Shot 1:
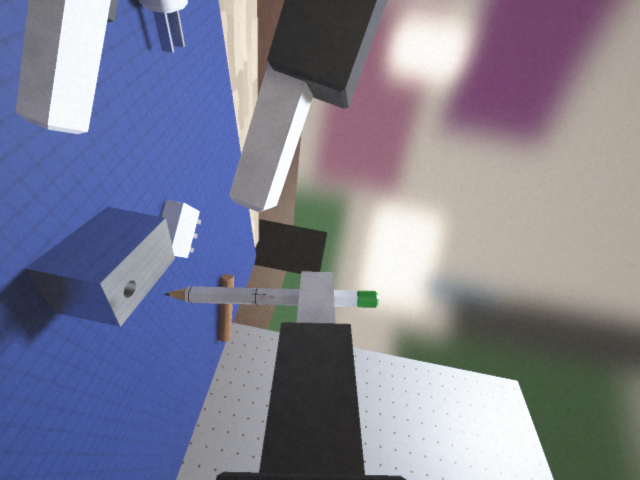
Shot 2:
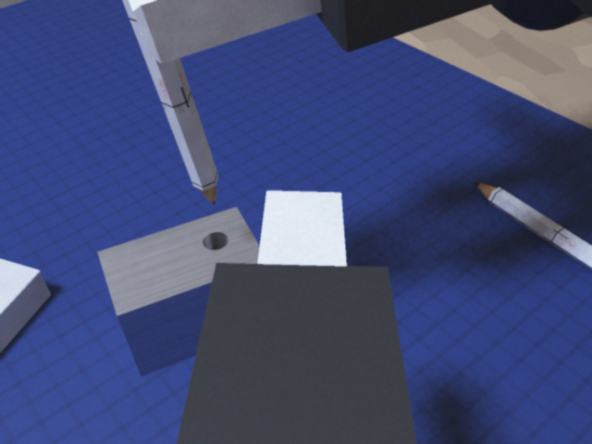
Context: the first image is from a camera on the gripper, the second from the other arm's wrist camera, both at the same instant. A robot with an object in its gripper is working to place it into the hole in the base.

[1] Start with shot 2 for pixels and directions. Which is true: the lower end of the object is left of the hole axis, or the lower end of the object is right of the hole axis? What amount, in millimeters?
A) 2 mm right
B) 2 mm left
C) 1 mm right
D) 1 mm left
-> A
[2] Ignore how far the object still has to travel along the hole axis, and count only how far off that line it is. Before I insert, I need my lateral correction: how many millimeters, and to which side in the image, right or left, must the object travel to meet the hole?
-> 2 mm, left
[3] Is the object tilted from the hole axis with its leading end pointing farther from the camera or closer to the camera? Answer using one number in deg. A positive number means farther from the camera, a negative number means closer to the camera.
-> 8
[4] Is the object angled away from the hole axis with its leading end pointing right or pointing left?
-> right
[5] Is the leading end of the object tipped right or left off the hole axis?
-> right
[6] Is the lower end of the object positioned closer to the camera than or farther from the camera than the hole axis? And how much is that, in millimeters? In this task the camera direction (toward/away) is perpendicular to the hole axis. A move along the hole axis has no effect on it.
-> 3 mm closer
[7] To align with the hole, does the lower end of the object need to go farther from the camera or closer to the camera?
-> farther
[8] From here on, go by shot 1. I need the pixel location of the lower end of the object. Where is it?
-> (164, 294)
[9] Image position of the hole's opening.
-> (130, 289)
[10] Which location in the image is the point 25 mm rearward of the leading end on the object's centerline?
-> (220, 295)
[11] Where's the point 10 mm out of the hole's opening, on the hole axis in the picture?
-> (151, 293)
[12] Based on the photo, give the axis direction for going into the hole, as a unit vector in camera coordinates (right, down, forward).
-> [-0.98, -0.19, 0.03]
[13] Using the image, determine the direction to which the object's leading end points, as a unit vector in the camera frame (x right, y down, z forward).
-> [-1.00, -0.03, -0.01]
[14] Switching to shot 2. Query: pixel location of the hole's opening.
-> (215, 241)
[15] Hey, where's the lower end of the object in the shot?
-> (214, 204)
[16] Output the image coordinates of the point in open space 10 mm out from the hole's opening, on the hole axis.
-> (211, 218)
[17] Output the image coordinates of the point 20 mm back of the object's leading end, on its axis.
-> (197, 157)
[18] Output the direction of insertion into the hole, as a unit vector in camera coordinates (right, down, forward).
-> [0.04, 0.72, 0.69]
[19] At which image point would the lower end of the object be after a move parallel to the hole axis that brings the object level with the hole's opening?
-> (222, 246)
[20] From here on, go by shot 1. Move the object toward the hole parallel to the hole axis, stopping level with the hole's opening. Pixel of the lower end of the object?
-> (126, 286)
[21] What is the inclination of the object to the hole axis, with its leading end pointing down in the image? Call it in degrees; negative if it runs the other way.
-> 10
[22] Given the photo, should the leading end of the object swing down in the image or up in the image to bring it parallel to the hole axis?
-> up
